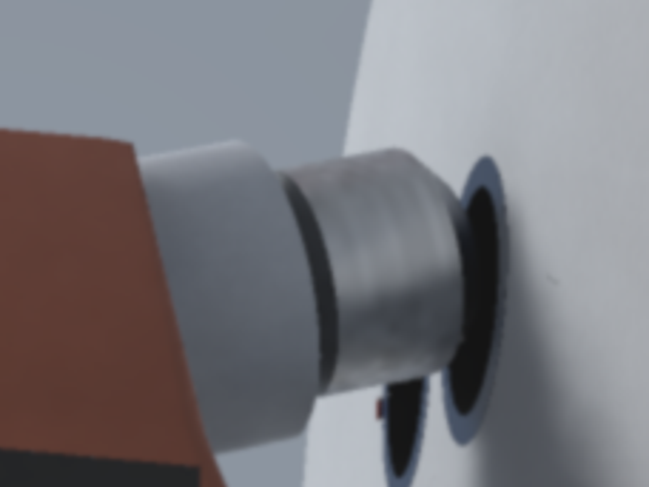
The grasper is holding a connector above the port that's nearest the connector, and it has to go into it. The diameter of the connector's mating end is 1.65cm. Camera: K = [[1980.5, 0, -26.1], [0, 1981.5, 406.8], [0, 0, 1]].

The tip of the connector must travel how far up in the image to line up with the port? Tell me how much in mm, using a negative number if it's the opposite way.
-3.2
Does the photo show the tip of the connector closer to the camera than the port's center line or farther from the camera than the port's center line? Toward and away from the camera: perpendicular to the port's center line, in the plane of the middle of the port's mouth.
Closer
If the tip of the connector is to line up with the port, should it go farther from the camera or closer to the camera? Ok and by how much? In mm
2.5 mm farther
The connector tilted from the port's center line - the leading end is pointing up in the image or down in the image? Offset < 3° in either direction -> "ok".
Up
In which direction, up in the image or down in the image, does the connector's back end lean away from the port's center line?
Down
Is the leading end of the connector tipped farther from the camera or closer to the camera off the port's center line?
Farther
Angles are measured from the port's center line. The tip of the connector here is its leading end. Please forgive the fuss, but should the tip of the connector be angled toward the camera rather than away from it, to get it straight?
Yes
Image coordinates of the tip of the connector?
[441, 255]
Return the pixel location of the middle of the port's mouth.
[472, 301]
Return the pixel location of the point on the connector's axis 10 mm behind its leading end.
[311, 280]
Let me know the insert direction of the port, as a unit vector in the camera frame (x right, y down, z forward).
[1.00, 0.07, -0.03]
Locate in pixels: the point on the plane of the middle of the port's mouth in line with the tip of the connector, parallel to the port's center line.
[483, 257]
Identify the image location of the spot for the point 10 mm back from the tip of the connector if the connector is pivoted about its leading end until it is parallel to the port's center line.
[302, 245]
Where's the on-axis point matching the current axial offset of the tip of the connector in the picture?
[431, 298]
